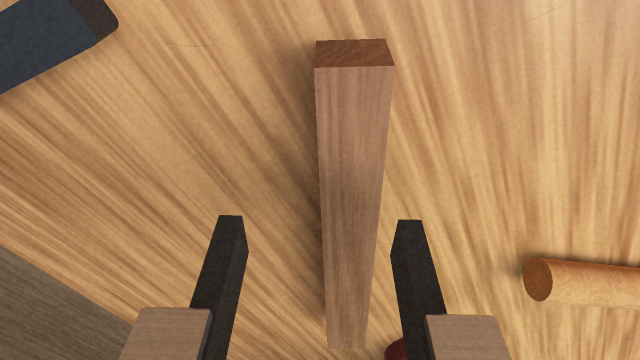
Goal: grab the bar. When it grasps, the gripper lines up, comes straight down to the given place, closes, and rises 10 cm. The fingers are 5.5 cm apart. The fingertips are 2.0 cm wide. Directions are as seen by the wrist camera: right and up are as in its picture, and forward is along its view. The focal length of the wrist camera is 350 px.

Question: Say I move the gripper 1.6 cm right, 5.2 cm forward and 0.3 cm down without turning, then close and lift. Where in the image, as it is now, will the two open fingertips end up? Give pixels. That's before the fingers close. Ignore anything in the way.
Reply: (298, 223) and (403, 225)

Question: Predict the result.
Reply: It's held firmly, and lifts cleanly.
